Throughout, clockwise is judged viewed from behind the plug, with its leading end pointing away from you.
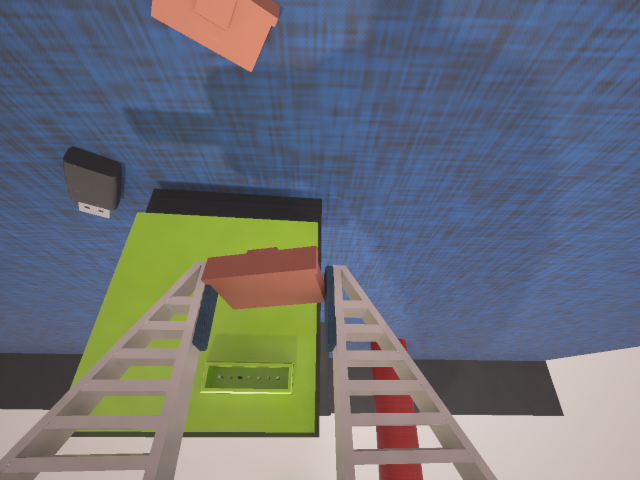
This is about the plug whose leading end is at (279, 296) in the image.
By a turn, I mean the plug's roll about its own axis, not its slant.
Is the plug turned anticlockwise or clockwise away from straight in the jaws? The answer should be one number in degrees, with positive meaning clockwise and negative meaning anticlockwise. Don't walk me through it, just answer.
2
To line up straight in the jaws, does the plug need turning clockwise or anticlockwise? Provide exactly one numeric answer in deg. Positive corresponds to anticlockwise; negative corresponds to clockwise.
2
